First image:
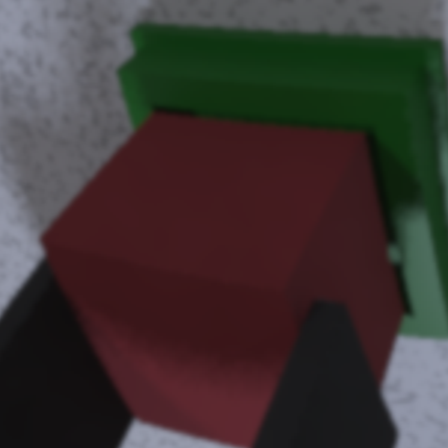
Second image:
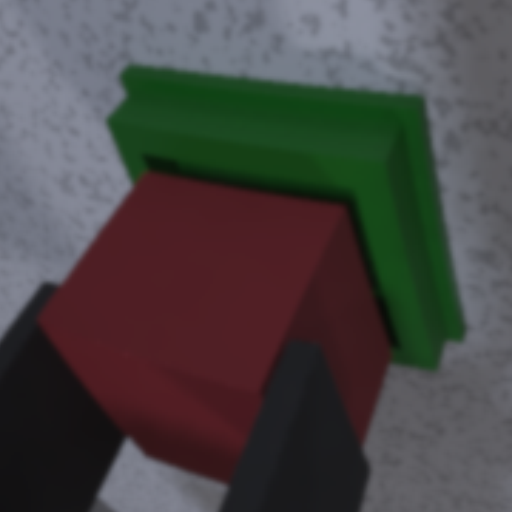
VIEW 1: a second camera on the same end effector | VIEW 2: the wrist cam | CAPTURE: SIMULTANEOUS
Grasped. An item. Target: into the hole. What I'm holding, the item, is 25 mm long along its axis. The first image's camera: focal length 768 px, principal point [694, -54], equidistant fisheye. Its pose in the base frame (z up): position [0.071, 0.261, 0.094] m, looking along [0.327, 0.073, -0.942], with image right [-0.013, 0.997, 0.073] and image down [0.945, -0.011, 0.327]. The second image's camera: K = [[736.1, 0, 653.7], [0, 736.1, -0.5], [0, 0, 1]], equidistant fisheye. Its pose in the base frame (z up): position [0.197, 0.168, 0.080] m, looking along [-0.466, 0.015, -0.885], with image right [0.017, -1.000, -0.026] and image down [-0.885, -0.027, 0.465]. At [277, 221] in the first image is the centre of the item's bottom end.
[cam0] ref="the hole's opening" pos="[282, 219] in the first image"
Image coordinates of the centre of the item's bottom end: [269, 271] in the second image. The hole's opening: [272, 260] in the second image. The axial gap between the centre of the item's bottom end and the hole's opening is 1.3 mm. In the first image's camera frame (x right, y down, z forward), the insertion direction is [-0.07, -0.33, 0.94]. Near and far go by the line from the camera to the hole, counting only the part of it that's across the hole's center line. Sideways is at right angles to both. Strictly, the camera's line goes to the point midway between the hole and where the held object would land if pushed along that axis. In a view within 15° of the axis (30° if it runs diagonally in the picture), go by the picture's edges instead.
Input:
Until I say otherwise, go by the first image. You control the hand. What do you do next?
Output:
It's lined up and straight, so guide it straight in.
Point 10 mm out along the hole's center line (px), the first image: [252, 271]
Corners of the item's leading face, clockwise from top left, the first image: [152, 112], [364, 133], [404, 314], [213, 287]
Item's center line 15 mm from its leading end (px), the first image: [230, 304]
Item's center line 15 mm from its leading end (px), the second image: [222, 363]
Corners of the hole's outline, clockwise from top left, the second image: [140, 153], [354, 188], [402, 349], [214, 311]
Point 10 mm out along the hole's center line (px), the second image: [241, 319]
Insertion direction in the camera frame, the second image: [0.03, -0.47, 0.88]
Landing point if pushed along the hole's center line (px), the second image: [273, 264]
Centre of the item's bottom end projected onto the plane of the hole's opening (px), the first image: [281, 214]
